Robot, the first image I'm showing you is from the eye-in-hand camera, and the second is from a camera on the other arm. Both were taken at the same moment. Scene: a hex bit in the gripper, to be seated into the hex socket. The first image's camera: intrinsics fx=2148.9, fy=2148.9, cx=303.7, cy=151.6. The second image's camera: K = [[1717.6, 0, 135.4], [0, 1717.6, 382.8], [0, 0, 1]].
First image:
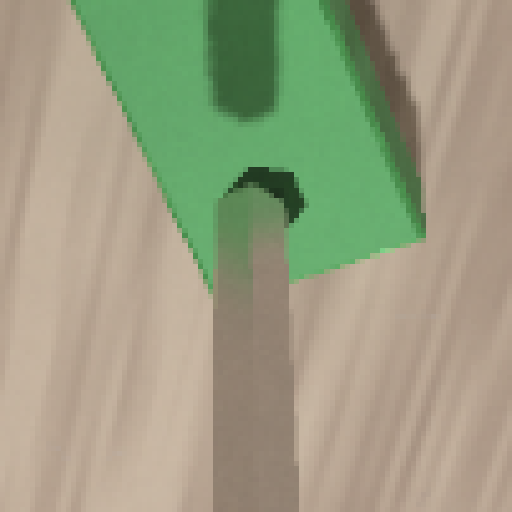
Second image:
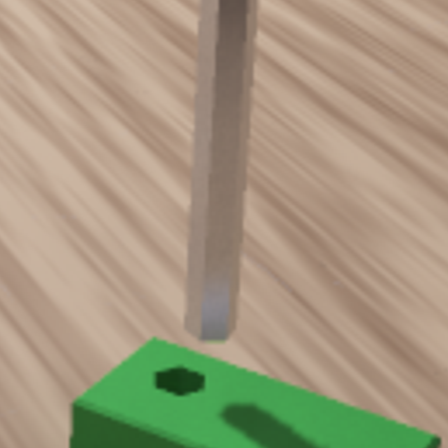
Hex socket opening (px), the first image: [265, 200]
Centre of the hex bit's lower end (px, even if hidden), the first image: [249, 216]
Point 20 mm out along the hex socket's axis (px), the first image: [260, 318]
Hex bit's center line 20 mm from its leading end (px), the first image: [251, 339]
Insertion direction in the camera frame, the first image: [0.01, -0.49, 0.87]
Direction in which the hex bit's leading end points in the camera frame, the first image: [-0.03, -0.48, 0.88]
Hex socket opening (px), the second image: [179, 381]
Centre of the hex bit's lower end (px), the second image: [210, 331]
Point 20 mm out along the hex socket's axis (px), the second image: [188, 255]
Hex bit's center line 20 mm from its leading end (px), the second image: [217, 201]
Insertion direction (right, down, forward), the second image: [-0.05, 0.85, 0.53]
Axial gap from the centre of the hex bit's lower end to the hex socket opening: 9.8 mm
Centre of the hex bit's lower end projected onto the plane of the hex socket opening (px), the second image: [205, 391]
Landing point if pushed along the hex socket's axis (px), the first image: [252, 162]

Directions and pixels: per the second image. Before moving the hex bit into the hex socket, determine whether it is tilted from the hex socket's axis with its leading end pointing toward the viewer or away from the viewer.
Away

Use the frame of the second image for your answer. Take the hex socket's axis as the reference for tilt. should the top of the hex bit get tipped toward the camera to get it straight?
no

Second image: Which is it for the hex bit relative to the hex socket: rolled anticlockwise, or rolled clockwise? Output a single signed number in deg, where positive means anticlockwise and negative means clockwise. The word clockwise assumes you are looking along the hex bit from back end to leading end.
-23

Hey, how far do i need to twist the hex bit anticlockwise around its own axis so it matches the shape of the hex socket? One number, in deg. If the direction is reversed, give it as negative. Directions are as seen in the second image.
23

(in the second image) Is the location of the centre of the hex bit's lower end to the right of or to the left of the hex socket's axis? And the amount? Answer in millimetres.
3.7 mm right

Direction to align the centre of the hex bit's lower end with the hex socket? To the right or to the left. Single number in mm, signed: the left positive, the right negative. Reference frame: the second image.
3.7

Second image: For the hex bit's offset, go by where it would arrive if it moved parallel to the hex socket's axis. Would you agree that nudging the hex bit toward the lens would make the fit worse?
Yes

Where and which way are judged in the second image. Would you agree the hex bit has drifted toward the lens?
Yes

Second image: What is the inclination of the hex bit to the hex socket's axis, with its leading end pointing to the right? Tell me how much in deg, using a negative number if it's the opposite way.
1
